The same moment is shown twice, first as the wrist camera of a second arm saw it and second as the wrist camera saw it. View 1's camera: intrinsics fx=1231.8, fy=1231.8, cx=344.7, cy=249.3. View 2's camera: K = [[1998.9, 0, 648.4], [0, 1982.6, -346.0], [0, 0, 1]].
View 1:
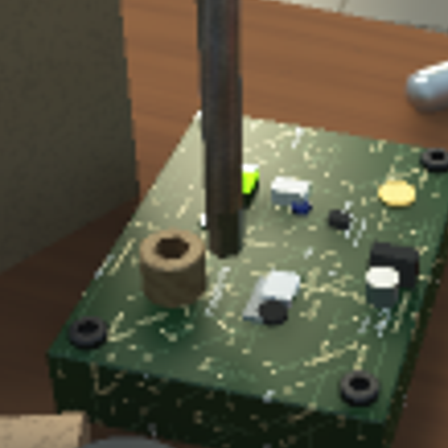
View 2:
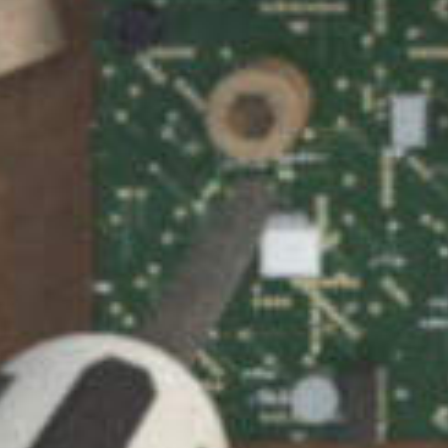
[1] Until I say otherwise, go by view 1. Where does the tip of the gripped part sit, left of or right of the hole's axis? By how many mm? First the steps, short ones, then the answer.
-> Tip at (226, 249), hole at (171, 248)
Gap along the axis ≈ 1.7 mm
Pushed straight in, it lands at (226, 256)
Its miss has a component of 54.1 px right
Scale that way ≈ 5.74 px/mm
Offset = 54.1 / 5.74 = 9.4 mm
Final answer: 9.4 mm right
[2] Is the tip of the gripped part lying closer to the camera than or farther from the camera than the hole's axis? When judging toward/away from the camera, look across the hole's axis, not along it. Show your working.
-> View 1: tip at (226, 249), hole at (171, 248)
View 2: tip at (252, 200), hole at (251, 117)
Let g be the gap along the axis, d the offset away from view 1's camera, and s the offset to the right in view 1
s ≈ 9.4 mm
In view 1 it looks -1.0 mm out along the axis: 0.77 g + 0.64 d - 0.02 s = -1.0
In view 2 it looks 7.4 mm out along the axis: 0.29 g - 0.85 d + 0.44 s = 7.4
Solving: g = 1.7 mm, d = -3.3 mm
Final answer: closer
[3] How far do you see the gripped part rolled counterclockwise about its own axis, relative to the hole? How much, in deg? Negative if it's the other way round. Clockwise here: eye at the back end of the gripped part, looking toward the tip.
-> 0
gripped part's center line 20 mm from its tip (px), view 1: (223, 153)
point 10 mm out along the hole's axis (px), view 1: (168, 203)
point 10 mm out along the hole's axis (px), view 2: (234, 136)
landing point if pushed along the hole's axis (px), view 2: (255, 197)
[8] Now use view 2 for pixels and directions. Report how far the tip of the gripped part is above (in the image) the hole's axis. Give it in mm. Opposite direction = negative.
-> -10.0
